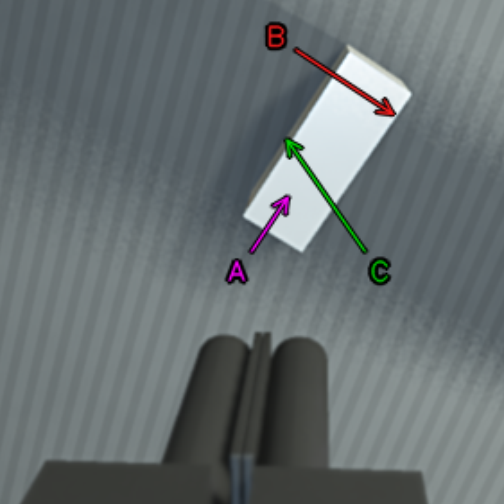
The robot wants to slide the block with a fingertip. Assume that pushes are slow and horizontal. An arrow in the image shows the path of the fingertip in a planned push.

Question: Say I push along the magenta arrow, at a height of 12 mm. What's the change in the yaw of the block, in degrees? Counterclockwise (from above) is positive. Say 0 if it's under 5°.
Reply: 0

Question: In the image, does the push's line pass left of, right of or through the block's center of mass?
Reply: Through it

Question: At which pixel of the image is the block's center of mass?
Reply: (324, 146)

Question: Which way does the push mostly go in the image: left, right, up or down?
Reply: up
